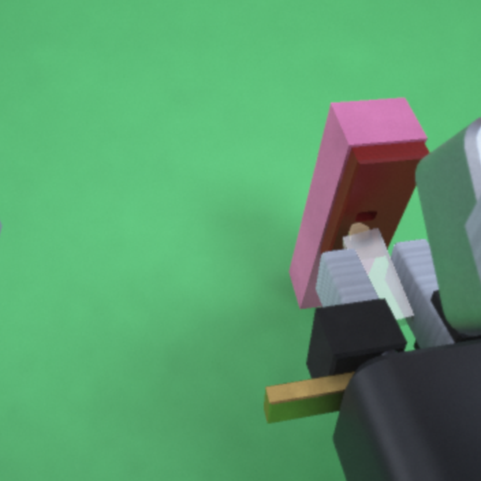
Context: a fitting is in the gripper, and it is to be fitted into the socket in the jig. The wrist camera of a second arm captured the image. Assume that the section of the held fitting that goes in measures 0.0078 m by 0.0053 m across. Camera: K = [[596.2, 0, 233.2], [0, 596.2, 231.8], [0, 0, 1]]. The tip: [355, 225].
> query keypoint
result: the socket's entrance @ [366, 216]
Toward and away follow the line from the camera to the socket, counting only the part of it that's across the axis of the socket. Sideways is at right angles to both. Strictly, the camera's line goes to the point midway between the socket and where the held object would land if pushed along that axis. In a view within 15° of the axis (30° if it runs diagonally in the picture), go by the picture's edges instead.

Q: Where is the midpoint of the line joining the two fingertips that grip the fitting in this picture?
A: [369, 263]
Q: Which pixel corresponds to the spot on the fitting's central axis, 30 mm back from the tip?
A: [382, 293]
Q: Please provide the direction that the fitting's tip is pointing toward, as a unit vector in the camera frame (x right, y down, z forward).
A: [-0.19, -0.80, 0.57]
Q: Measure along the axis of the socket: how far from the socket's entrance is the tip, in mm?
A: 3.0 mm
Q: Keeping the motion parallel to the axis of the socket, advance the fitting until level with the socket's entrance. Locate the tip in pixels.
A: [353, 219]
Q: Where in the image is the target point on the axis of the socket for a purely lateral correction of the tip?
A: [368, 222]
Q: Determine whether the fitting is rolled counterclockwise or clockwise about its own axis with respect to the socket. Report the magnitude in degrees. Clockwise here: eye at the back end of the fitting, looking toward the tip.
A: Hard to tell from this view: probably between 3 deg clockwise and 25 deg counterclockwise. A closer look or another angle would help.
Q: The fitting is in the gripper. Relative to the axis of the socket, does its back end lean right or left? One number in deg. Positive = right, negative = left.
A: -1
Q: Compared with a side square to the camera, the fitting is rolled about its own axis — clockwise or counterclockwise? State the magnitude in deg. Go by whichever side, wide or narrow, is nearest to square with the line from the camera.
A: Unclear from this view: probably between 26 deg clockwise and 2 deg counterclockwise. A closer look or another angle would help.
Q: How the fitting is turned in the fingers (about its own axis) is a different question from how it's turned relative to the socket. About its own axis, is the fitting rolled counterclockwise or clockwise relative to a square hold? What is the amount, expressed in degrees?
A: Unclear from this view: somewhere between 9 deg counterclockwise and 37 deg counterclockwise. A closer look or another angle would help.
